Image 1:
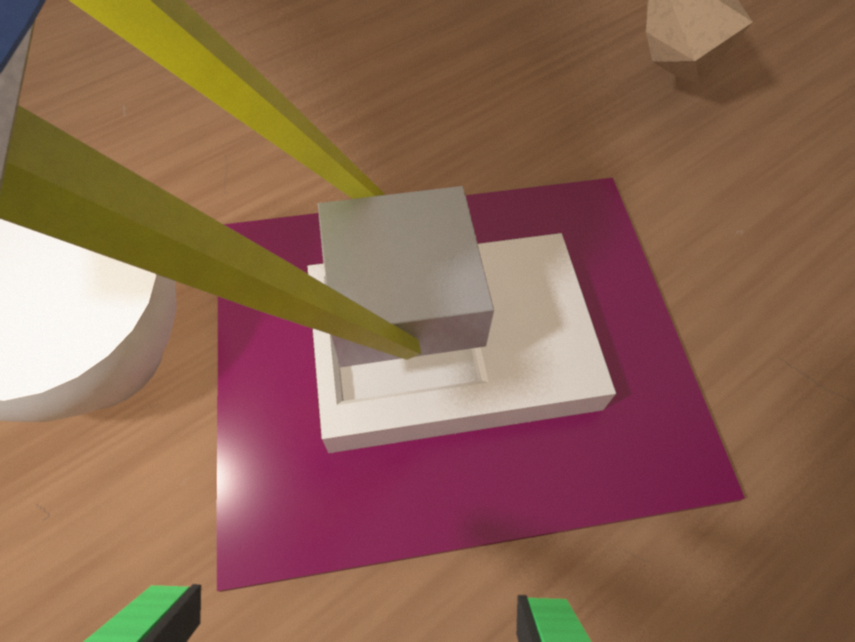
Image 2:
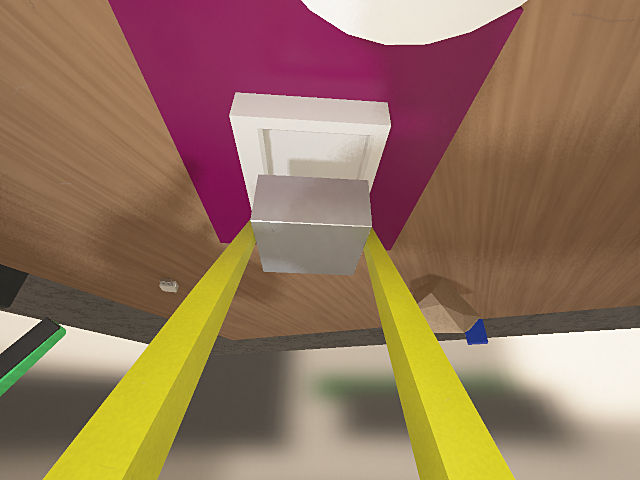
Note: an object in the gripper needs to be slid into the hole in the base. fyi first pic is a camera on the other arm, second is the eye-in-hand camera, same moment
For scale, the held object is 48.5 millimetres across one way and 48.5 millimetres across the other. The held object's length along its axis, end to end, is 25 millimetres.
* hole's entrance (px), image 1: [402, 326]
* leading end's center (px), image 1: [403, 295]
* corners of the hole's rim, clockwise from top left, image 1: [329, 279], [456, 262], [482, 378], [341, 399]
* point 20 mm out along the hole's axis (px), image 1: [401, 299]
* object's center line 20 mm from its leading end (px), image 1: [401, 262]
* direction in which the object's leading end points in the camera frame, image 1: [-0.01, 0.48, 0.88]
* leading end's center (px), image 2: [311, 209]
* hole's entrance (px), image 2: [314, 173]
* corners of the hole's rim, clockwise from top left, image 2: [261, 132], [370, 138], [353, 204], [271, 200]
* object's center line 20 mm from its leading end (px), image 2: [310, 243]
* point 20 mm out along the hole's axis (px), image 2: [313, 202]
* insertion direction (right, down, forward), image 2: [0.02, -0.86, 0.51]
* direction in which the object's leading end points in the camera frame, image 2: [0.02, -0.86, 0.51]
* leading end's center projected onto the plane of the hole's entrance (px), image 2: [313, 174]
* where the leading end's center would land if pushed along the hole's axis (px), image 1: [404, 327]
